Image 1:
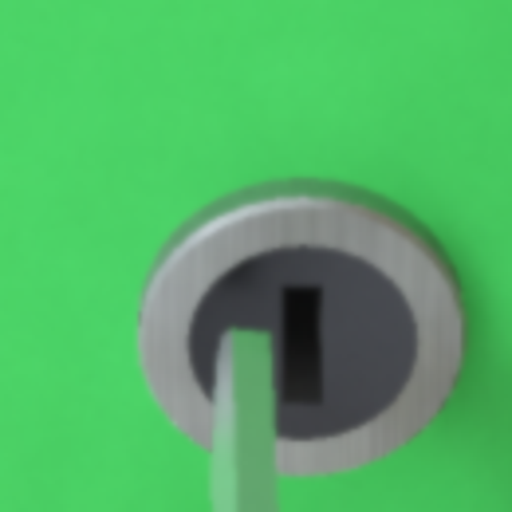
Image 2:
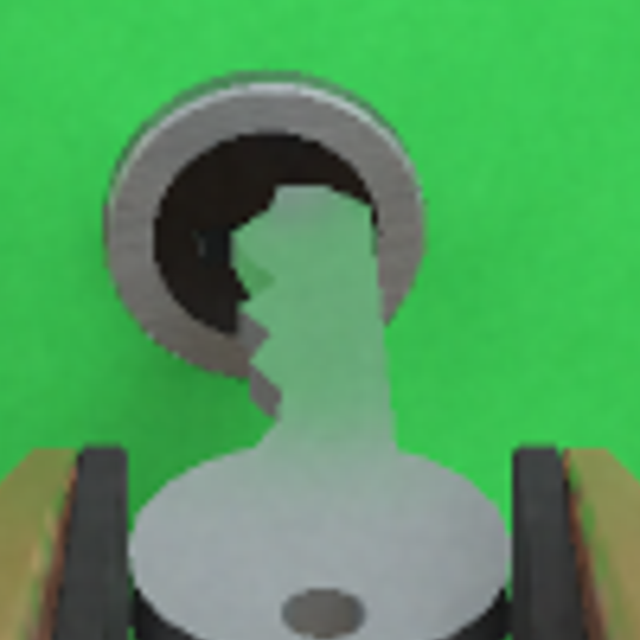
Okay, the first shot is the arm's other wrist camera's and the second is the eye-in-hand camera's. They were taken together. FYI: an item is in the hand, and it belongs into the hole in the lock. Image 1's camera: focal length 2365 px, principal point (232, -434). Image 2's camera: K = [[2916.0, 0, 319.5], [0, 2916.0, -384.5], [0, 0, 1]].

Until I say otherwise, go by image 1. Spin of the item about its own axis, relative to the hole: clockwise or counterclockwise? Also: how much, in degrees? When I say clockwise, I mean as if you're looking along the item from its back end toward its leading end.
clockwise, 10 degrees

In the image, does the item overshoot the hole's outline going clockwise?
Yes.

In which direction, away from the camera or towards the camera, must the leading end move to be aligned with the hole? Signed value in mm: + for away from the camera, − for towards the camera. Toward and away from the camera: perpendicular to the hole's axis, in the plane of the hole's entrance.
3

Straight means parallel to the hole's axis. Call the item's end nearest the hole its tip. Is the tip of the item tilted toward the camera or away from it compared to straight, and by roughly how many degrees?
Toward the camera, 3°

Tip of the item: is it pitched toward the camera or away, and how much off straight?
Toward, 3°
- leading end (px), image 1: (237, 354)
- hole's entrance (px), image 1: (302, 344)
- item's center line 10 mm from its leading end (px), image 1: (241, 474)
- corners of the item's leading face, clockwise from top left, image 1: (222, 335), (260, 340), (253, 373), (215, 369)
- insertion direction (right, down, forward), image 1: [0.00, -0.32, 0.95]
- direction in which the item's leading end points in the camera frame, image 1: [-0.02, -0.36, 0.93]
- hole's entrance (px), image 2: (266, 236)
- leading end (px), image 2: (299, 202)
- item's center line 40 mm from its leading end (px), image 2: (320, 583)
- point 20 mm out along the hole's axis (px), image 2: (286, 395)
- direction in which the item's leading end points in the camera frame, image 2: [-0.03, -0.27, 0.96]
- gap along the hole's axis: 4 mm
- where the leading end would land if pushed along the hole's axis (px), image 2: (295, 171)
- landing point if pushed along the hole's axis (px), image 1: (237, 309)
